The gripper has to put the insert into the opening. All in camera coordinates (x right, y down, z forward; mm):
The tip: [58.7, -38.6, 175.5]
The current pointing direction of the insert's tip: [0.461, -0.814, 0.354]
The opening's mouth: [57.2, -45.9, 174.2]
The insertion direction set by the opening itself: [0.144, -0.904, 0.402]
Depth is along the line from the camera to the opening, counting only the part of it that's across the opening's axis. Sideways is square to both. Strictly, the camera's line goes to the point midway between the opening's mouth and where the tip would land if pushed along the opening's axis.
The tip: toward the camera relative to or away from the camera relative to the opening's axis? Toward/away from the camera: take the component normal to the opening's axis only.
away
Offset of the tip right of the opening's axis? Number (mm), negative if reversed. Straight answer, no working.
1
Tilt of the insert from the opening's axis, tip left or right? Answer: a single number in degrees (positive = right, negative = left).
19
